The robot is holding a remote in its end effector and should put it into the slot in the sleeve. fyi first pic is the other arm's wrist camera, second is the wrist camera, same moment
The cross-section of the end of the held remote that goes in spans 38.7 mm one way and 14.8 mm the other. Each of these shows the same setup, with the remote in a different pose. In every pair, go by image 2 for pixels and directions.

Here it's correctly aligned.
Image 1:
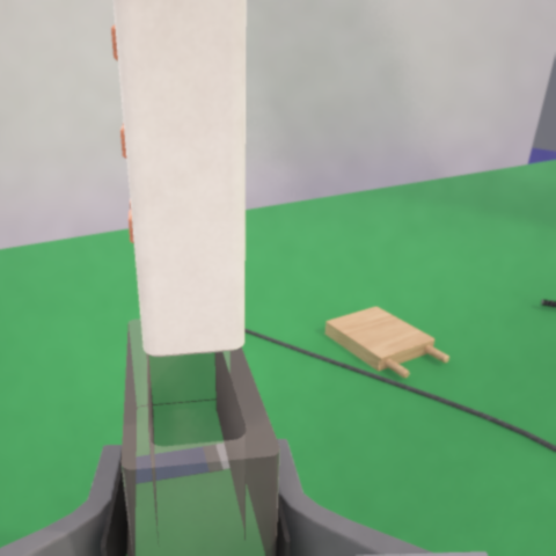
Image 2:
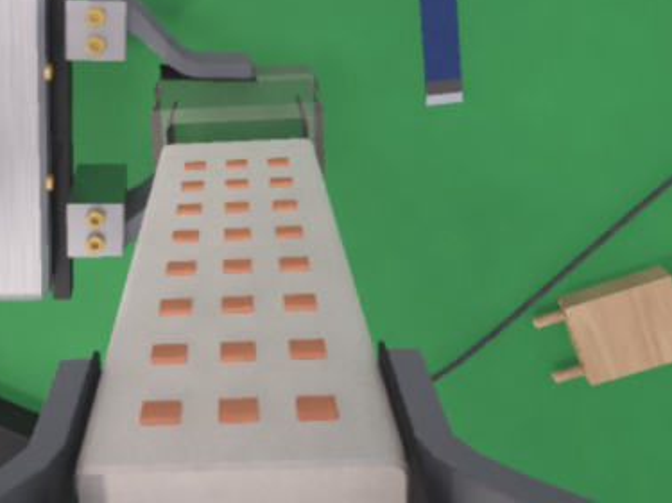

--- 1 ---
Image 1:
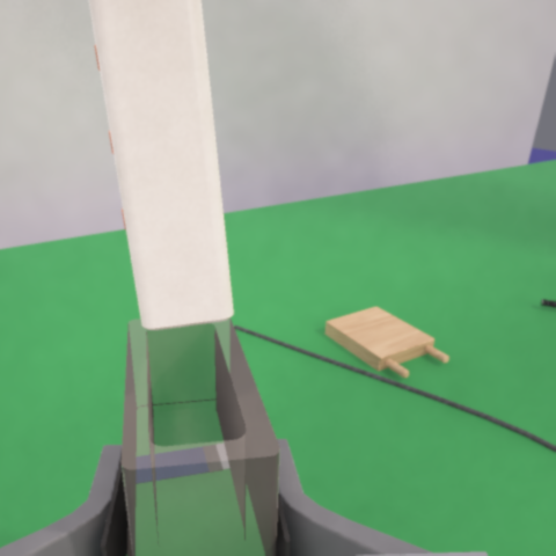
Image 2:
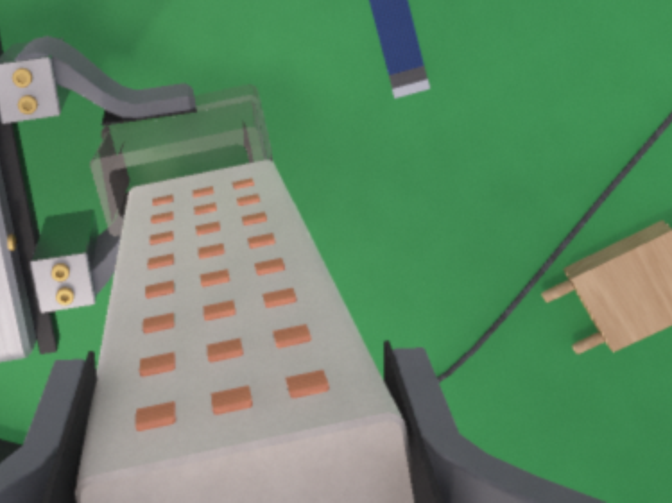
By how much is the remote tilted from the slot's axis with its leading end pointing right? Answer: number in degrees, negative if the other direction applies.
-4
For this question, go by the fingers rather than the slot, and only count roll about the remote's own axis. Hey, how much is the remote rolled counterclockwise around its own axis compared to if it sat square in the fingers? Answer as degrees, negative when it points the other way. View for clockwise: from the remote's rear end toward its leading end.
8
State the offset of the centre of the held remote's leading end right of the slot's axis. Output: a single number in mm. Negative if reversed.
7.1
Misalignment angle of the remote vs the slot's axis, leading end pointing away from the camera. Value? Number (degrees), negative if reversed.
6
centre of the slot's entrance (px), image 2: (181, 182)
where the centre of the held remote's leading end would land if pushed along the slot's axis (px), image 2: (207, 178)

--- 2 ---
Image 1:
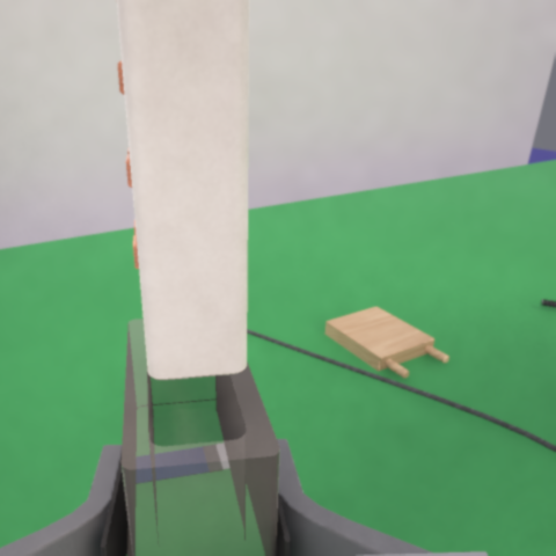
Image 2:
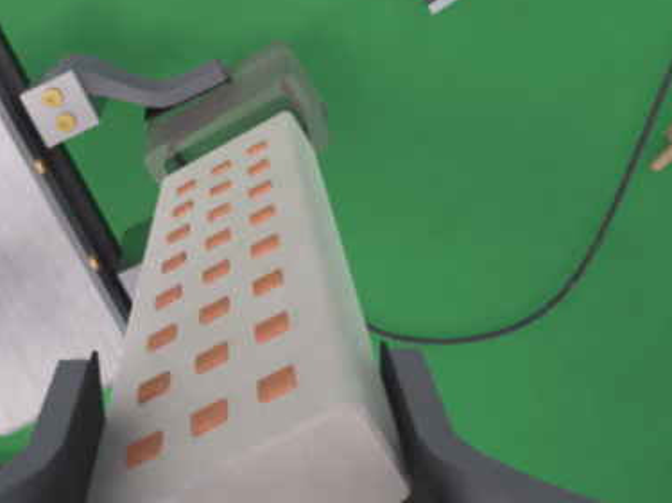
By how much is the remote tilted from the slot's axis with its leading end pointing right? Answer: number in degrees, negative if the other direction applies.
0
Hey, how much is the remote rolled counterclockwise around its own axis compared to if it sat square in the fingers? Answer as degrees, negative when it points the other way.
28
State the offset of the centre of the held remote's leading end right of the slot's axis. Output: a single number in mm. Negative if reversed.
0.2
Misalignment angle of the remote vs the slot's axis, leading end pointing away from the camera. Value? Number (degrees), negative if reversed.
0
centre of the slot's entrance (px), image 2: (236, 151)
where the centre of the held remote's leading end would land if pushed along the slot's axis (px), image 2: (237, 152)
